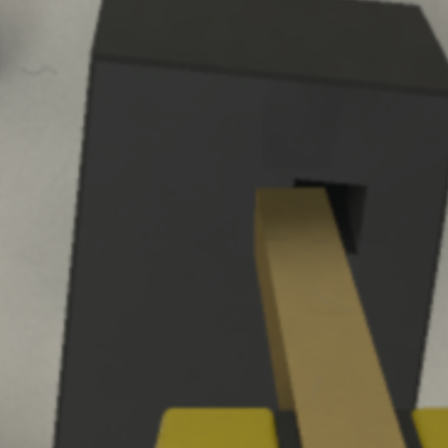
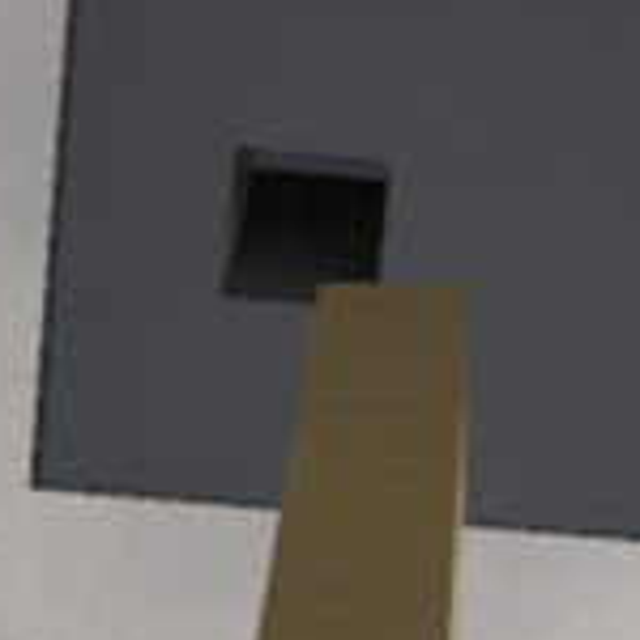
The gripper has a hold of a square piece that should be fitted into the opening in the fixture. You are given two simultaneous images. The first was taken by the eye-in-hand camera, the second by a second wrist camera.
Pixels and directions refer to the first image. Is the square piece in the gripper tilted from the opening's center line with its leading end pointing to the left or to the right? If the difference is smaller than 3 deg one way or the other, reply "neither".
neither

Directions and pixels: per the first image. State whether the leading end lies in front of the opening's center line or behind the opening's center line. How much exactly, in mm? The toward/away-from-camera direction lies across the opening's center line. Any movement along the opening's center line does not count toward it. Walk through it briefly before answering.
The first image: leading end at (289, 220), opening at (326, 216)
The second image: leading end at (394, 351), opening at (306, 229)
Let g be the gap along the axis, d the offset away from the first image's camera, and s the offset to the right in the first image
s ≈ -4.4 mm
In the first image it looks -0.4 mm out along the axis: 0.37 g + 0.93 d + 0.03 s = -0.4
In the second image it looks 5.7 mm out along the axis: 0.28 g - 0.9 d + 0.34 s = 5.7
Solving: g = 10.9 mm, d = -4.6 mm
Answer: 4.6 mm in front

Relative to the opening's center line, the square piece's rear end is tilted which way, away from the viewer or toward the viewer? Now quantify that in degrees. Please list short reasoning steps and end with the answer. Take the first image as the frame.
Leading end at (289, 220)
50 mm back along its center line: (332, 407)
If it were straight, that would be at (320, 433)
The difference has a component of 23.9 px toward the viewer
At about 10.49 px/mm, that's 23.9 / 10.49 = 2.3 mm
Its rear end leans asin(2.3 / 50) = 3° that way, so its leading end points away from the viewer
Answer: 3 deg toward

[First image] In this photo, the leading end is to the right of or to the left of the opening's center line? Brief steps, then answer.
Leading end at (289, 220), opening at (326, 216)
Gap along the axis ≈ 10.9 mm
Pushed straight in, it lands at (284, 187)
Its miss has a component of 36.3 px to the left
Scale that way ≈ 8.17 px/mm
Offset = 36.3 / 8.17 = 4.4 mm
Answer: left

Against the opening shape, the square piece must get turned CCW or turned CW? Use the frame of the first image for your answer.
CW

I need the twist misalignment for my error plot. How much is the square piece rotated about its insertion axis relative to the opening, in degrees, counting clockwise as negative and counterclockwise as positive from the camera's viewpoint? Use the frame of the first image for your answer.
6°

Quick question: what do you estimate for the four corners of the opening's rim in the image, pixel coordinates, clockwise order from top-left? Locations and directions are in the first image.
(294, 178), (367, 185), (358, 254), (285, 247)

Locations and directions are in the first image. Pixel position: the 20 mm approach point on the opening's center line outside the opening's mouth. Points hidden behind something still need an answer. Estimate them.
(340, 283)

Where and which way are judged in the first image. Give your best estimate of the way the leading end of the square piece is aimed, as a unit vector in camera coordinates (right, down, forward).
[-0.02, -0.19, 0.98]

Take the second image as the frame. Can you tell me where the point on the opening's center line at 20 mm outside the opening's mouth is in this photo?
(287, 337)

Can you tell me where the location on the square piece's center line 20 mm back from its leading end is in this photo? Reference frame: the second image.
(378, 501)

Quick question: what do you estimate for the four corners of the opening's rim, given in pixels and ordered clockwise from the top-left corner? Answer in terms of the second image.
(234, 146), (391, 160), (377, 311), (221, 297)

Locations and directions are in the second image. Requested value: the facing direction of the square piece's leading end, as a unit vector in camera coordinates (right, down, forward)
[0.00, -0.20, 0.98]

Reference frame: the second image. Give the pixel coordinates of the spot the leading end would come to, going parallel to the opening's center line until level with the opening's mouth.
(398, 291)

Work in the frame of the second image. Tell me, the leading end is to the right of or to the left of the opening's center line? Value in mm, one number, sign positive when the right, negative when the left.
5.7
